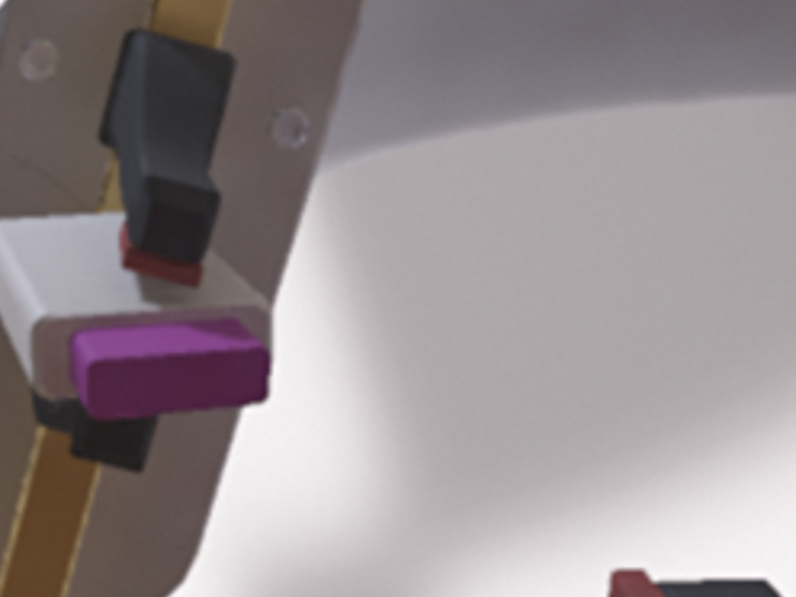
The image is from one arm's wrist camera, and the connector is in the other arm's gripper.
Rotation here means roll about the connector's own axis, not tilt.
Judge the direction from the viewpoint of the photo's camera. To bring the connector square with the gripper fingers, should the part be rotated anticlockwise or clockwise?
Clockwise
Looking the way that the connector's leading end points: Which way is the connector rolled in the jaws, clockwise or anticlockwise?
Clockwise
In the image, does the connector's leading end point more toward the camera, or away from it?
Toward
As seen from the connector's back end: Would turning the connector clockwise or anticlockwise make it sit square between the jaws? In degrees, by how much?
16° anticlockwise
